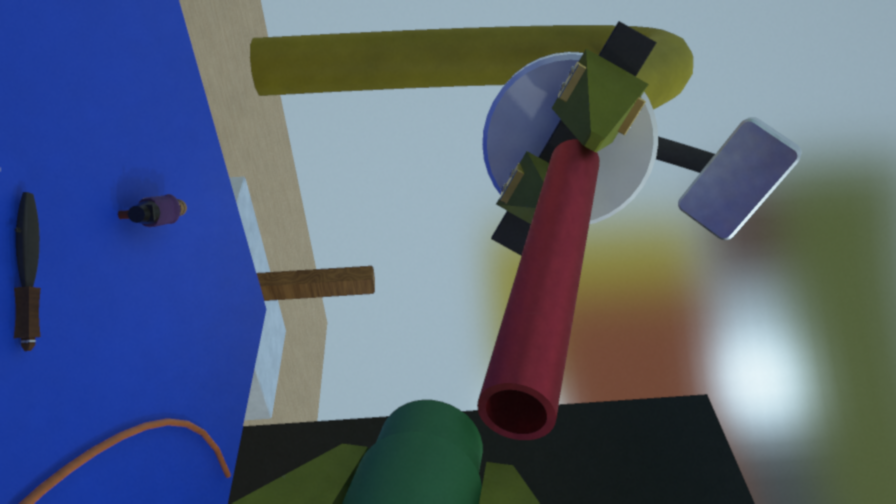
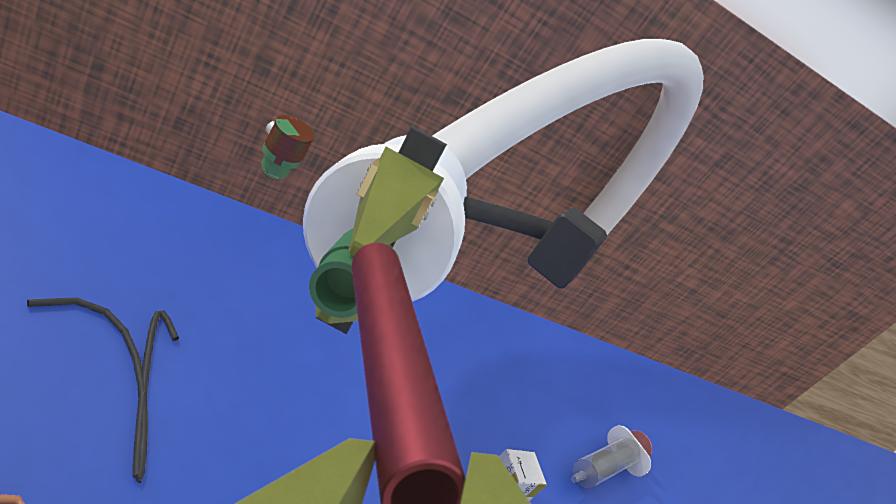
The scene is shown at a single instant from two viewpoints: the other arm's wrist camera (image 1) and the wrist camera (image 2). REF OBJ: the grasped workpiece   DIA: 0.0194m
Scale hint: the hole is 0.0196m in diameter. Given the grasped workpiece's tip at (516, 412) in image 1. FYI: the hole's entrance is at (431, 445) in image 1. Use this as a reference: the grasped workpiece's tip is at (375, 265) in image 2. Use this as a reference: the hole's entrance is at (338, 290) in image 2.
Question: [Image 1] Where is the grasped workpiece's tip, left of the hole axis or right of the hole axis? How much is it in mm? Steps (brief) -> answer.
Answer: Leading end at (516, 412), hole at (431, 445)
Gap along the axis ≈ 4.3 mm
Pushed straight in, it lands at (515, 422)
Its miss has a component of 78.2 px right
Scale that way ≈ 4.17 px/mm
Offset = 78.2 / 4.17 = 18.8 mm
Final answer: right, 18.8 mm
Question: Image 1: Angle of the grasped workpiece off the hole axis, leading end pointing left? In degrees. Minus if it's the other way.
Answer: 4
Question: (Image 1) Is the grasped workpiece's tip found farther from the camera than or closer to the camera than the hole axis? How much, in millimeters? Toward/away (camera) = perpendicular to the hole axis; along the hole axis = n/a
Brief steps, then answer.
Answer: Image 1: leading end at (516, 412), hole at (431, 445)
Image 2: leading end at (375, 265), hole at (338, 290)
Let g be the gap along the axis, d the offset away from image 1's camera, and s the offset to the right in image 1
s ≈ 18.8 mm
In image 1 it looks 13.2 mm out along the axis: 0.57 g - 0.82 d + 0.08 s = 13.2
In image 2 it looks 6.0 mm across the axis (right is positive): -0.96 d - 0.26 s = 6.0
Solving: g = 4.2 mm, d = -11.3 mm
Final answer: closer, 11.3 mm
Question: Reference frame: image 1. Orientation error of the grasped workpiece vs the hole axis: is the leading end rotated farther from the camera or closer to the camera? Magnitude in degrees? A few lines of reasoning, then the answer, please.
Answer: Leading end at (516, 412)
50 mm back along its center line: (544, 290)
If it were straight, that would be at (523, 328)
The difference has a component of 44.4 px closer to the camera
At about 3.03 px/mm, that's 44.4 / 3.03 = 14.7 mm
Its back end leans asin(14.7 / 50) = 17° that way, so its leading end points farther from the camera
Final answer: farther, 17°
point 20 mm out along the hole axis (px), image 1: (443, 403)
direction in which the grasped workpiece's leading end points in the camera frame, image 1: [-0.25, 0.55, -0.80]
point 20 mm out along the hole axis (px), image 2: (323, 308)
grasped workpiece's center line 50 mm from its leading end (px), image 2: (387, 320)
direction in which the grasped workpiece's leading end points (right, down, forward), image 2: [-0.17, -0.35, 0.92]
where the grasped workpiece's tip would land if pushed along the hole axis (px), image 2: (378, 261)
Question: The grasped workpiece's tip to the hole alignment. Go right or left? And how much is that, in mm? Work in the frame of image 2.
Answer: left, 17.4 mm
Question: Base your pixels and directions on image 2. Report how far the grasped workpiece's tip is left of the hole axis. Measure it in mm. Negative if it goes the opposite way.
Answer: -17.4
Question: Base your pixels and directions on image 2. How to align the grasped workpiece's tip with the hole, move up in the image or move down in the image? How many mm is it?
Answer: down, 13.3 mm
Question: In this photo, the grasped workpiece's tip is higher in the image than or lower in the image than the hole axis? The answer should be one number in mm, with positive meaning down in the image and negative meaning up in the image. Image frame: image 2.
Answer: -13.3
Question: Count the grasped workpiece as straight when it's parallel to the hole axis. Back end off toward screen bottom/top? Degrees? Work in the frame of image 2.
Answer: Toward screen bottom, 2°
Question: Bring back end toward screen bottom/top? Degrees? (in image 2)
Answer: Toward screen top, 2°
